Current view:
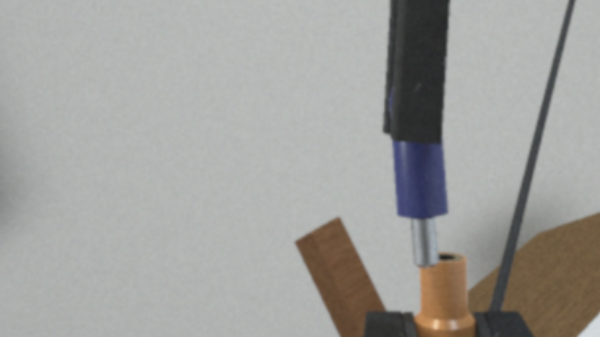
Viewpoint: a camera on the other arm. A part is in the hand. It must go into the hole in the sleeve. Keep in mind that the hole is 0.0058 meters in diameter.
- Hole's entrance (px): (443, 257)
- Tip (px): (426, 265)
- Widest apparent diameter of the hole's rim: 25 px
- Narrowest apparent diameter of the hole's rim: 6 px
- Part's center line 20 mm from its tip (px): (419, 170)
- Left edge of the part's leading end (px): (417, 266)
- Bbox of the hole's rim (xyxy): [430, 254, 455, 260]
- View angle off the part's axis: 76°
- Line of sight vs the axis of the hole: 77°
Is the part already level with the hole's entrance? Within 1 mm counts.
Yes
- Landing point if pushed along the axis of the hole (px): (426, 269)
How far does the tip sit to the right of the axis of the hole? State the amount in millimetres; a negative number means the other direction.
-3.8
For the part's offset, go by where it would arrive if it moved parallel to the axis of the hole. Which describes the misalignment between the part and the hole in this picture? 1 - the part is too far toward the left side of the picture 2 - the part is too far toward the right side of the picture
1
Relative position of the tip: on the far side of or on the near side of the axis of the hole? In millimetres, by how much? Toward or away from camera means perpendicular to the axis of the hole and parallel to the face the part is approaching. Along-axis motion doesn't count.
Near side, 10.9 mm
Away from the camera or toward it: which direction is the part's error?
Toward the camera.
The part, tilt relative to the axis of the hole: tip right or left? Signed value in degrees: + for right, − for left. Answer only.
3
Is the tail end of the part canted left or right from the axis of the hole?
Left
